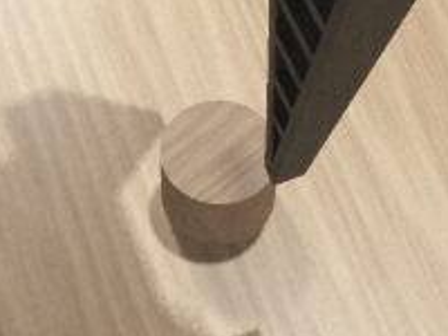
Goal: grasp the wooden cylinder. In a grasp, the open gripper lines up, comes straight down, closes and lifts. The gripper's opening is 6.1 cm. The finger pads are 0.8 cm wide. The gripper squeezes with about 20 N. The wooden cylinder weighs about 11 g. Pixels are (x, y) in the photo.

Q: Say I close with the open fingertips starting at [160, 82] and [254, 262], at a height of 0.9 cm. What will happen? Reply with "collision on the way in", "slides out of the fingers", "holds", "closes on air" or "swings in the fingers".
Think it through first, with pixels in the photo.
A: Way in: clear.
The fingers overlap it by 1.5 cm from their tips.
Width at the pads: 3.1 cm
Once gripped, the pads press on it head-on.
Weight: about 11 g
Center of mass: [218, 173], 0.2 cm horizontally from the middle of where it's gripped
The pads can hold that.
Answer: holds
